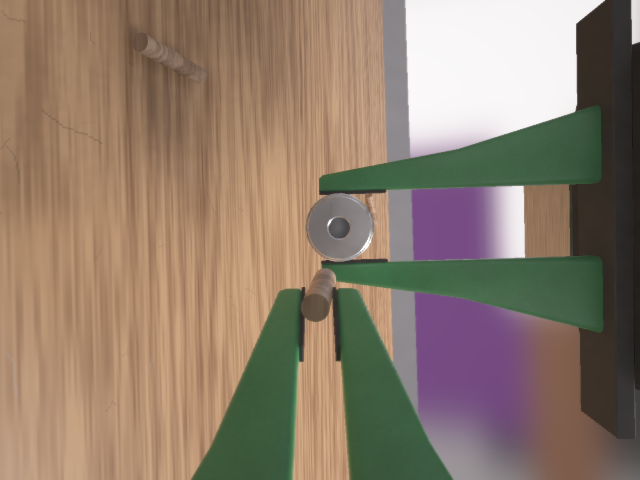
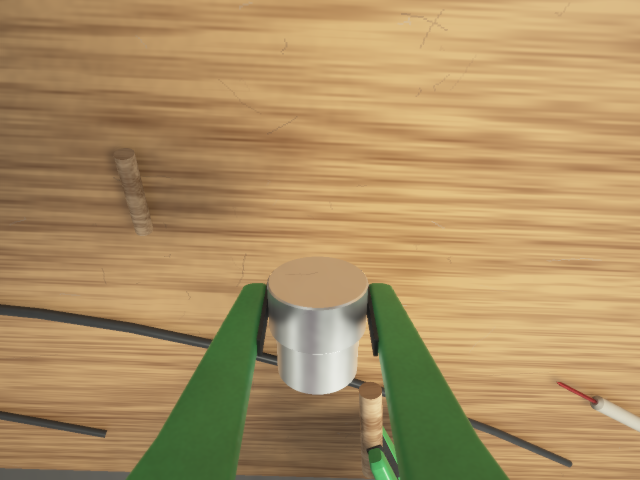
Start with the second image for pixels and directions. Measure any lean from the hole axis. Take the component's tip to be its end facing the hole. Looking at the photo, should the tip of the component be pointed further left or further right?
It should be pointed further right.
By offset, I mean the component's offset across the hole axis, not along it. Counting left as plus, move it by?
13.1 mm
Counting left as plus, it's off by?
-13.1 mm
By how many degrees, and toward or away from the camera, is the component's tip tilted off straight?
2 degrees, toward the camera.
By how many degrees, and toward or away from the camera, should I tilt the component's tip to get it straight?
2 degrees, away from the camera.
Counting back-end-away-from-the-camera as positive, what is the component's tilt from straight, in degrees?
2 degrees
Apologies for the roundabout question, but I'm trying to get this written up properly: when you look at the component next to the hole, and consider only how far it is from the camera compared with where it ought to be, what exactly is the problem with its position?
It's too far from the camera
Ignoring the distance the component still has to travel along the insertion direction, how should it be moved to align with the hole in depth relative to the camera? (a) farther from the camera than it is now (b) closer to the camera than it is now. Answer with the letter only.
b
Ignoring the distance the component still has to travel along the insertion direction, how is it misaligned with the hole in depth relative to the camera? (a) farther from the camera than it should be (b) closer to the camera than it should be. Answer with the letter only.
a
